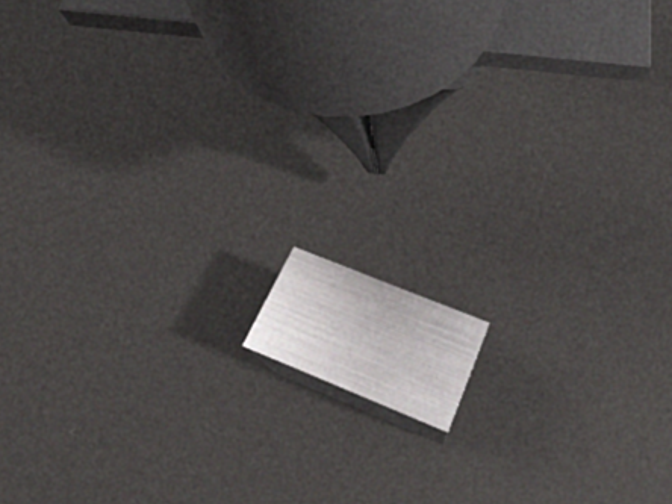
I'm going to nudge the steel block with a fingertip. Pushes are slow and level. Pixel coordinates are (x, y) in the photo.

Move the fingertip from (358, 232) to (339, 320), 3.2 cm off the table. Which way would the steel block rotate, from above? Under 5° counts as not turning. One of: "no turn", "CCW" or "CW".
CCW
